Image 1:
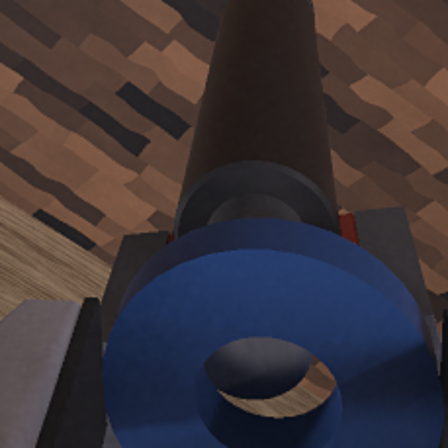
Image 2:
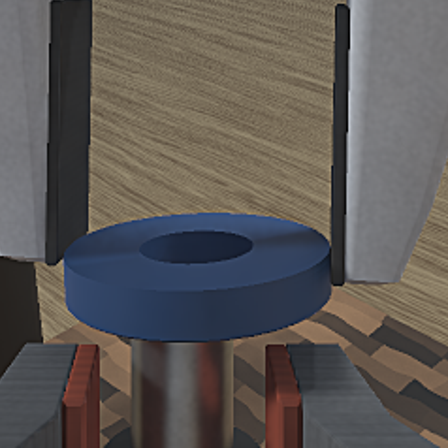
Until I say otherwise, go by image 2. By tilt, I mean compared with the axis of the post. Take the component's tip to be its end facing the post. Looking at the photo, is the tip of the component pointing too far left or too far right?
It's pointing too far right.

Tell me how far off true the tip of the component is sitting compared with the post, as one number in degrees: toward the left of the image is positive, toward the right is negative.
-3°

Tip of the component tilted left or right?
Right

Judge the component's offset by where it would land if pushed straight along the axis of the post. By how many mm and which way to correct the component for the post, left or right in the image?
1.9 mm left

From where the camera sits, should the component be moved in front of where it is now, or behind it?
behind

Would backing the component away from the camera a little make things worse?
No
